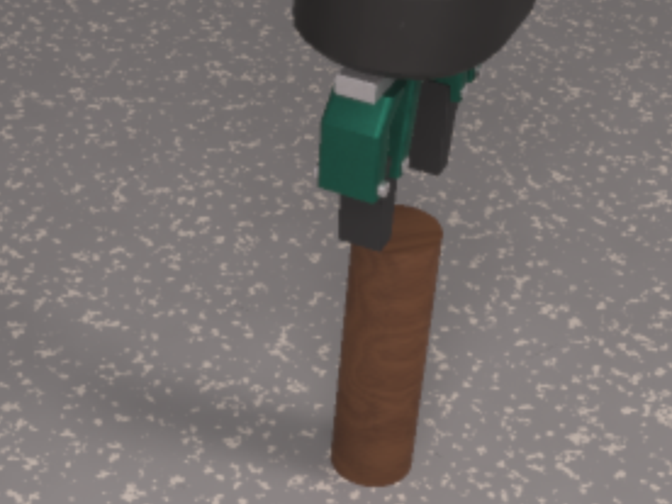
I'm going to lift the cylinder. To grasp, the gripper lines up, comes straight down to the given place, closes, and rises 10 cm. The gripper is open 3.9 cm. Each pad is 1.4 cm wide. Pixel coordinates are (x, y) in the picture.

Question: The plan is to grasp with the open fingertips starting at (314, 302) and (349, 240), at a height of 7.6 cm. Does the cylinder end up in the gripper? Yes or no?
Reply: No
